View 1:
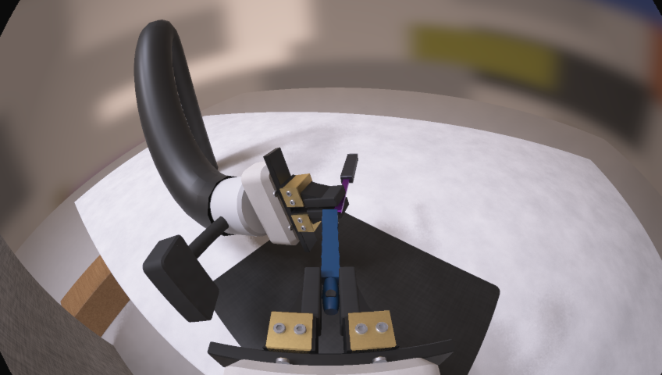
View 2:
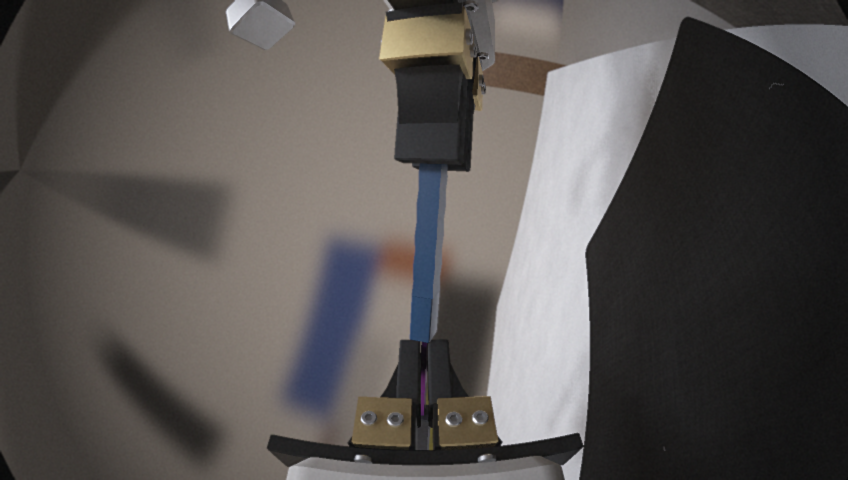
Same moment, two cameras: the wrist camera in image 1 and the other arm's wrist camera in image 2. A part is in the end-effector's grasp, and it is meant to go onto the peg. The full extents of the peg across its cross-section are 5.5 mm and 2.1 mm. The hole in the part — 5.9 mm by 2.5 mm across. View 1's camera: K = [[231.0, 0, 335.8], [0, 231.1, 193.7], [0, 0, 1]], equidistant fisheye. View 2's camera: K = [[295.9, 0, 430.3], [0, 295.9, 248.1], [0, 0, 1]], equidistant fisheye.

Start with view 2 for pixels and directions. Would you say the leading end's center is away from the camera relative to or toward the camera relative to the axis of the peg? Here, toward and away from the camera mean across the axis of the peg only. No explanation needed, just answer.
Toward
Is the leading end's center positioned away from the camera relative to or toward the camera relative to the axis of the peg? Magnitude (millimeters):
Toward, 5.3 mm
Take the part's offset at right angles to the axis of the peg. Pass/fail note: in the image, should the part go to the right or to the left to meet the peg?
To the right
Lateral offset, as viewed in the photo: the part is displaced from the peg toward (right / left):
Left
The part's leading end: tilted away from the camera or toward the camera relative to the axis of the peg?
Toward
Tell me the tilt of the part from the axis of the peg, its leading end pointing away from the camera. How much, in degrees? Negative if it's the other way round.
-11
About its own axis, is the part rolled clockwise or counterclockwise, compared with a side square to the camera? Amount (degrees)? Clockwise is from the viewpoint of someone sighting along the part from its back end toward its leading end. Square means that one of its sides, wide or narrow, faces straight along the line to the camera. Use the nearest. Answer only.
Clockwise, 15°
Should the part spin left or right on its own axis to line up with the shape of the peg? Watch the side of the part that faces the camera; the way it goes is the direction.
Right
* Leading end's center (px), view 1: [330, 213]
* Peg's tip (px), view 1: [337, 212]
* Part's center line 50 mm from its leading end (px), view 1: [330, 265]
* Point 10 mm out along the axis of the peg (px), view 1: [335, 220]
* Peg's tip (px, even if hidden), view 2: [425, 330]
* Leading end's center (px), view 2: [423, 335]
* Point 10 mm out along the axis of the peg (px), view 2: [426, 307]
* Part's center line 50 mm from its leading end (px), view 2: [432, 193]
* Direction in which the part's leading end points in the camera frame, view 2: [-0.06, 0.99, 0.15]
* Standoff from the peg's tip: 1.3 mm
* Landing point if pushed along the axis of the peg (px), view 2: [423, 338]
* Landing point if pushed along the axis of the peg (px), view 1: [330, 212]
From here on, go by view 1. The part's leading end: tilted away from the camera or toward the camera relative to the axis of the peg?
Away
